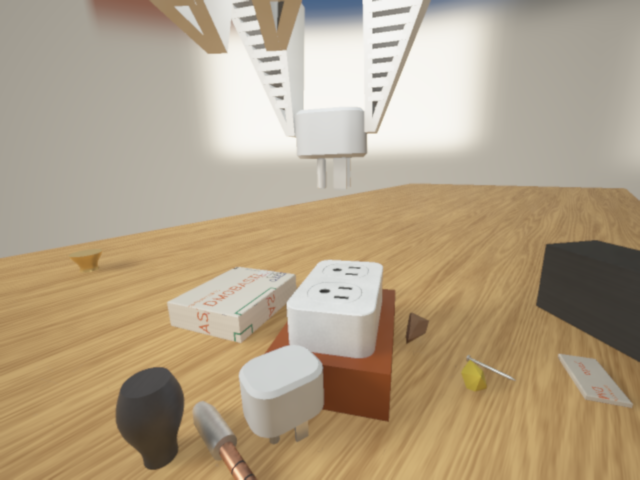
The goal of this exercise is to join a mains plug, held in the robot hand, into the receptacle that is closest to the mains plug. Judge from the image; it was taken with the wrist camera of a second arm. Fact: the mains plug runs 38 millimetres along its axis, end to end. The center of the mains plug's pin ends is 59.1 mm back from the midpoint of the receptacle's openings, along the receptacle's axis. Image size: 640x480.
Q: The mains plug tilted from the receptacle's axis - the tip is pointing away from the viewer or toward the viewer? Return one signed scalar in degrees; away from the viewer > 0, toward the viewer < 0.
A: -0.2
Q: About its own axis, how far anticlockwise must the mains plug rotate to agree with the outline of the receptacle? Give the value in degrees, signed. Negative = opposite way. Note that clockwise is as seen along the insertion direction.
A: 0.0
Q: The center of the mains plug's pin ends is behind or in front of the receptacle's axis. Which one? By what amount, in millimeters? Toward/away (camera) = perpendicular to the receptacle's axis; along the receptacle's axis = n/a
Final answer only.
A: 0.0 mm
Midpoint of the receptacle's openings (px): [334, 291]
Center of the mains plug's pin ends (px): [333, 188]
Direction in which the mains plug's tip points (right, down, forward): [0.03, 0.97, 0.25]
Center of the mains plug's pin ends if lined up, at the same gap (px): [332, 188]
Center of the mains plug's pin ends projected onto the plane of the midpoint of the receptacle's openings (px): [335, 291]
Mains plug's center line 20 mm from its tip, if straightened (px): [332, 148]
